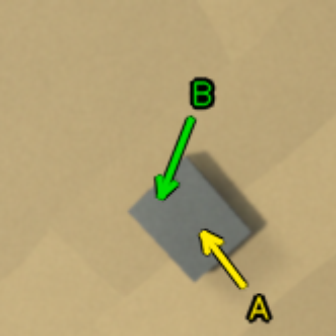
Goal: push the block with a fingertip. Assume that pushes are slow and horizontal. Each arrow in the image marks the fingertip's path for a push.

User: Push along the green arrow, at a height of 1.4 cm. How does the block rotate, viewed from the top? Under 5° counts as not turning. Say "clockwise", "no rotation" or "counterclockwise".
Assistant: counterclockwise
